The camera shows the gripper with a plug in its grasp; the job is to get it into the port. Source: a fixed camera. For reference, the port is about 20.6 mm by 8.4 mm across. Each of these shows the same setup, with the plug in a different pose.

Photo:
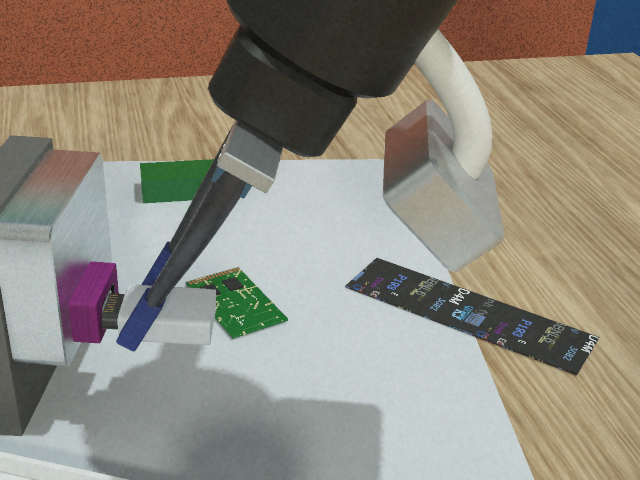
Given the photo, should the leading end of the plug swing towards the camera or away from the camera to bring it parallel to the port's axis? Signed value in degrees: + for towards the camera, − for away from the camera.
-4
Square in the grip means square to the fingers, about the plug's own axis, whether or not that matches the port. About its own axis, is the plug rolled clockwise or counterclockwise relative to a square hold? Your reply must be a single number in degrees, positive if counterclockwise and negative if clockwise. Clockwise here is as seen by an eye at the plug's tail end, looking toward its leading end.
0
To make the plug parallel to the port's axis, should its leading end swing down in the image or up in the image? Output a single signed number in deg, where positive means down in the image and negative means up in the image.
-1
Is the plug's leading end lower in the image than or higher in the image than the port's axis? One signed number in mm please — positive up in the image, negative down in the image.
-3.6
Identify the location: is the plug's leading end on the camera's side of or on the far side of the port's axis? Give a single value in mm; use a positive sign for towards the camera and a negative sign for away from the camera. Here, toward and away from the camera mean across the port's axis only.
8.3
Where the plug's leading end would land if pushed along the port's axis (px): (102, 310)
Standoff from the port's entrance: 1.6 mm

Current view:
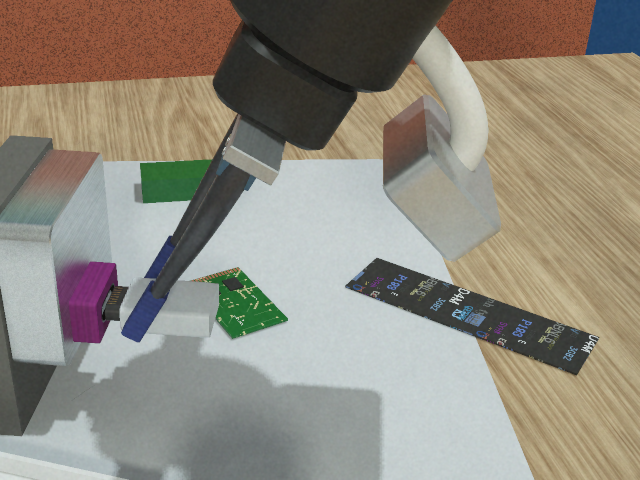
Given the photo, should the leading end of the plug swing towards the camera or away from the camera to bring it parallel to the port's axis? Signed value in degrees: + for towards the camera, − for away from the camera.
0
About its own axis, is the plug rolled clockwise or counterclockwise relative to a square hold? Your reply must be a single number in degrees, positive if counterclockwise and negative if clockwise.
0
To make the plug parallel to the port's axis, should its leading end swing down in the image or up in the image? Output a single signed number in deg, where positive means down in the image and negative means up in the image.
0
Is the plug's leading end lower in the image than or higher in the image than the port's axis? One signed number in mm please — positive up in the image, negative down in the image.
0.0
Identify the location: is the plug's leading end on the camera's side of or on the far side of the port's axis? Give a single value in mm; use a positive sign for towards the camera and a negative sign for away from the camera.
0.0
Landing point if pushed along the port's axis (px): (108, 302)
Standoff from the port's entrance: 1.1 mm

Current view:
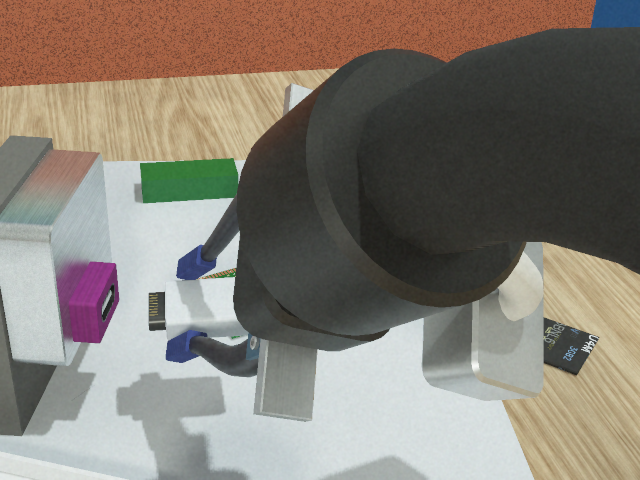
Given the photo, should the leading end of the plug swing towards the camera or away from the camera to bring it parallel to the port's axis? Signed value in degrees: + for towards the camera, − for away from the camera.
-9
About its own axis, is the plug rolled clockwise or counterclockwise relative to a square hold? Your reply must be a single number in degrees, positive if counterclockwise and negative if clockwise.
-30
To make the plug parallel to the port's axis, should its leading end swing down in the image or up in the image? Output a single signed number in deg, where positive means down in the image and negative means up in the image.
-8
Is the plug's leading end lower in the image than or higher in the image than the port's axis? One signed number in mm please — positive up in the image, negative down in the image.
-2.7
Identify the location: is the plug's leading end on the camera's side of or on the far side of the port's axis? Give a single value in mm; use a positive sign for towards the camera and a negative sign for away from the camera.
0.1
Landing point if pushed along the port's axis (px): (107, 308)
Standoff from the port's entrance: 18.3 mm

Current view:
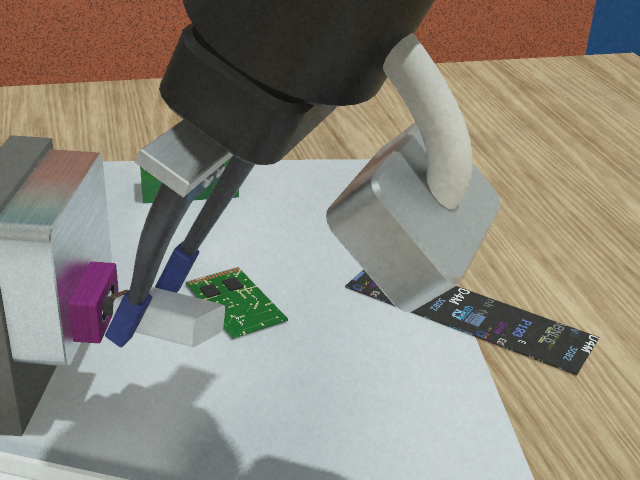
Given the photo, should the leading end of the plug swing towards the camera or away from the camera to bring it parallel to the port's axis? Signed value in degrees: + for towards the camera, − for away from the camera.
17
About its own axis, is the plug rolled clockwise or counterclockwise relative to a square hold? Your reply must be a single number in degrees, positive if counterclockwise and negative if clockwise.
-18
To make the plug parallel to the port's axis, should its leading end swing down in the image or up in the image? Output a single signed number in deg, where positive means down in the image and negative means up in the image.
9
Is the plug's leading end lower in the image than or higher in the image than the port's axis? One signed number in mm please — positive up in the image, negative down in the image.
0.6
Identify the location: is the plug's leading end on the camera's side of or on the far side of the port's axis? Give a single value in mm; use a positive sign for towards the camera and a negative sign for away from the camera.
8.8
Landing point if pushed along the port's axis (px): (103, 300)
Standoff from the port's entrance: 5.4 mm

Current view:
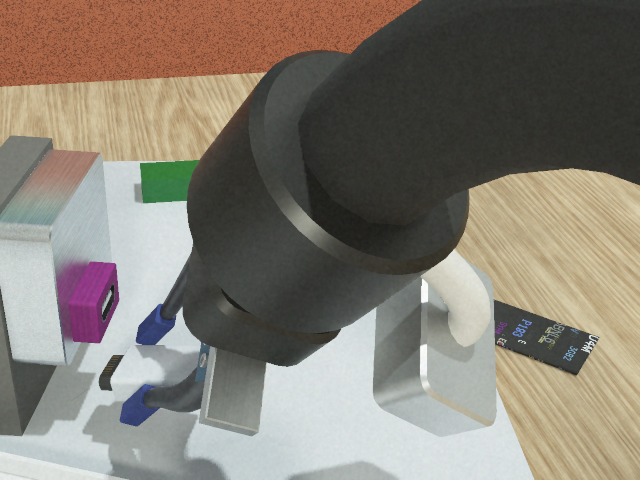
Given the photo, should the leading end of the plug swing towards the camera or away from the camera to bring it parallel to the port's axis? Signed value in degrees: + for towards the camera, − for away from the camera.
11
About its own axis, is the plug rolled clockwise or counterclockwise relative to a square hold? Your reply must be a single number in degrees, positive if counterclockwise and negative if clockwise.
-29
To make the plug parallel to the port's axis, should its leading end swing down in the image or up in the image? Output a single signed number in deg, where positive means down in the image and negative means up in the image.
-4
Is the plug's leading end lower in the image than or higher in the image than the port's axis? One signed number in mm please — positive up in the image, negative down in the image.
-30.5
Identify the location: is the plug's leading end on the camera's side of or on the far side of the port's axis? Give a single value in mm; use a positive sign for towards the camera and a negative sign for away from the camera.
-4.9
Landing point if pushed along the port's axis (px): (104, 372)
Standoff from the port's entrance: 1.6 mm

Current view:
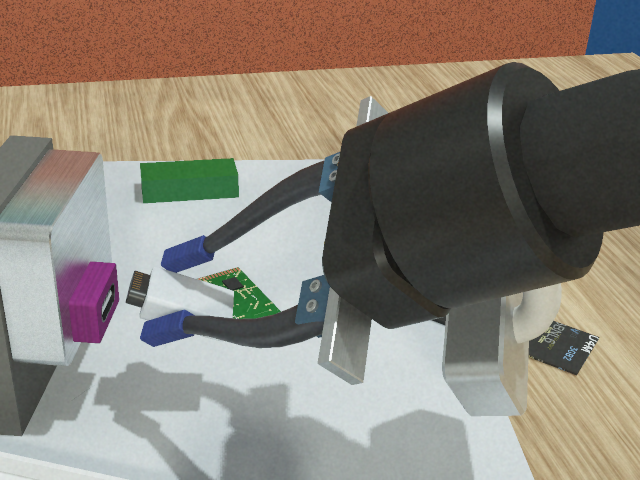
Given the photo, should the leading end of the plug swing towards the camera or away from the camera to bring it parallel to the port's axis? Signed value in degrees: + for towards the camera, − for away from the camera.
-16
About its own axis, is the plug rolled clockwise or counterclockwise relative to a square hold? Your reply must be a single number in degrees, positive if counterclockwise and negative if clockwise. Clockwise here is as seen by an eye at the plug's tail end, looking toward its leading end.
-30
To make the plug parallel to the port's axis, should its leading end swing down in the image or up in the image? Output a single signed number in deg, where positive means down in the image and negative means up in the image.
13
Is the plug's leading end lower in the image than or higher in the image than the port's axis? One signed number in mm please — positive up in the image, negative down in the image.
7.7
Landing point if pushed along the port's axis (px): (109, 284)
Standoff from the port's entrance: 9.0 mm

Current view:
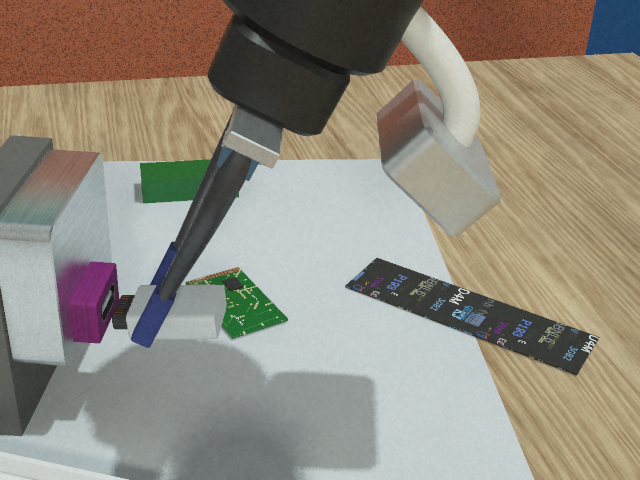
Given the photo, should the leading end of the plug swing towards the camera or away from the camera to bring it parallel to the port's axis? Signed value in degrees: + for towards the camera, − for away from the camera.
3
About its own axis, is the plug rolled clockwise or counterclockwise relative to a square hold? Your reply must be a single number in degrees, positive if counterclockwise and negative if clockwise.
2
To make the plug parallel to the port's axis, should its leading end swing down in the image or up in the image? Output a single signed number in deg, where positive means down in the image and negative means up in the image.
-4
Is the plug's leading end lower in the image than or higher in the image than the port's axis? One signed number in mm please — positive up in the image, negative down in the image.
-3.8
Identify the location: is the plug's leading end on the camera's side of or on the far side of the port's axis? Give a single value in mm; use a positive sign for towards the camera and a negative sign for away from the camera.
-2.6
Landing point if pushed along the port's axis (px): (109, 311)
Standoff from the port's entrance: 4.2 mm

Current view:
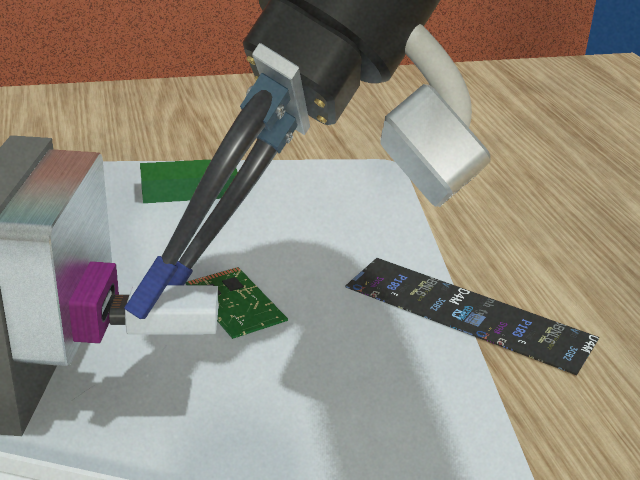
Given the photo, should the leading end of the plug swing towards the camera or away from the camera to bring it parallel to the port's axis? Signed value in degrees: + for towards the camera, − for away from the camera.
-5
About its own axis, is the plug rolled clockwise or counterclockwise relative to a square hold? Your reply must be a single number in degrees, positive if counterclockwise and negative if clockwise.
26
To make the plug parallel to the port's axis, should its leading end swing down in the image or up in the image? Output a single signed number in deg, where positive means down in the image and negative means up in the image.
-4
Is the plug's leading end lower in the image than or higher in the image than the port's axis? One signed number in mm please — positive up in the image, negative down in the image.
-3.0
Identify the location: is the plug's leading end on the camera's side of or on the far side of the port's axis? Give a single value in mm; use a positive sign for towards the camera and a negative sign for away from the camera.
-2.2
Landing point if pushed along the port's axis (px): (109, 309)
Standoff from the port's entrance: 1.6 mm
